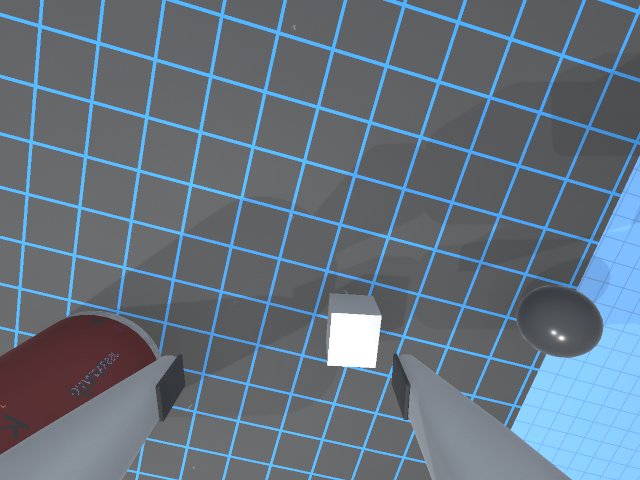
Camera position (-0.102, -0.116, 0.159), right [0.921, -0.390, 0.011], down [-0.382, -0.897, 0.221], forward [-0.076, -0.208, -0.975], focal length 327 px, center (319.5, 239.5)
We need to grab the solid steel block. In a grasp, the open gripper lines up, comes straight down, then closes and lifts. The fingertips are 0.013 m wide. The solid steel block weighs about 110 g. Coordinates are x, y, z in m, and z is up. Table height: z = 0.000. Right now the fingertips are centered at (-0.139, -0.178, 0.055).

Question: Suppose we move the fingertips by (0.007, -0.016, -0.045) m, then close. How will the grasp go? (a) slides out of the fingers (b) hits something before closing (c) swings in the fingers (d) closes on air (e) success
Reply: e
